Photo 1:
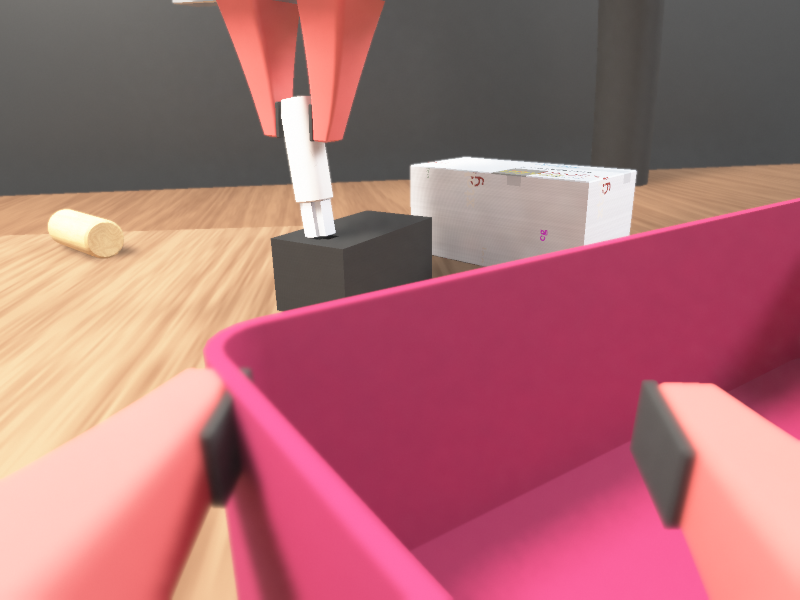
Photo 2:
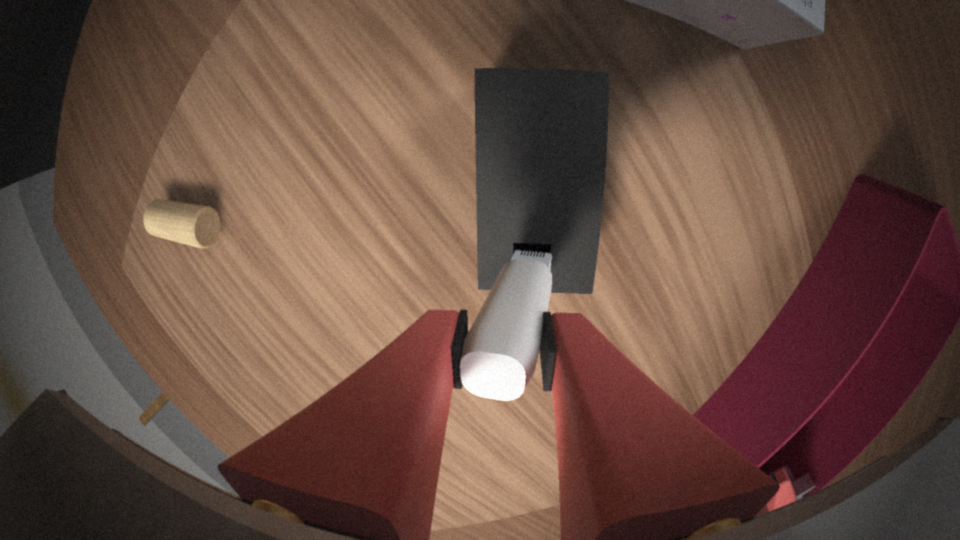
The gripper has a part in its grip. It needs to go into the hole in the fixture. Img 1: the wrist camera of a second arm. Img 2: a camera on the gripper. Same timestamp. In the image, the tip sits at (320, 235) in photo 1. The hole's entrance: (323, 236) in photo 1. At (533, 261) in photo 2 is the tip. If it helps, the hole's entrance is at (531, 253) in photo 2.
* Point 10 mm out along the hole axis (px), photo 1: (321, 213)
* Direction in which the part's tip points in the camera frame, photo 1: [0.13, 0.96, 0.25]
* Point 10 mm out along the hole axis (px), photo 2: (532, 266)
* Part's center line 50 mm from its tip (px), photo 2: (499, 356)
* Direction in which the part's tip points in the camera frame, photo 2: [0.26, -0.39, 0.88]
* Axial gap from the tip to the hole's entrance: 0.9 mm
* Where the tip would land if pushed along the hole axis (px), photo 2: (533, 260)
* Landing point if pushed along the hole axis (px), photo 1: (320, 237)

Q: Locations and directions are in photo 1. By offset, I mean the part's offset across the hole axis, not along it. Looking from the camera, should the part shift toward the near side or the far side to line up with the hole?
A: Far side

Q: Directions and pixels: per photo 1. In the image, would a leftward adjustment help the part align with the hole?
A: No

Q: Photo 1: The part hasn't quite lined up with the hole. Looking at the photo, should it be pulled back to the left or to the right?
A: It should be pulled back to the right.

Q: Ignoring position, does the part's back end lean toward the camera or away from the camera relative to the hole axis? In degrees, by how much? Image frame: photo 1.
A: Away, 5°

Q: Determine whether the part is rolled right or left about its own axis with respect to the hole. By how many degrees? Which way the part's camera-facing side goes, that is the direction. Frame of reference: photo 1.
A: 0°

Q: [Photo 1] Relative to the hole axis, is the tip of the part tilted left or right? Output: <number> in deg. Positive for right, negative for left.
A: 6

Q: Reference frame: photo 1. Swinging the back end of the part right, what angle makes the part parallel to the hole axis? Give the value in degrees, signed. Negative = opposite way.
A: 6
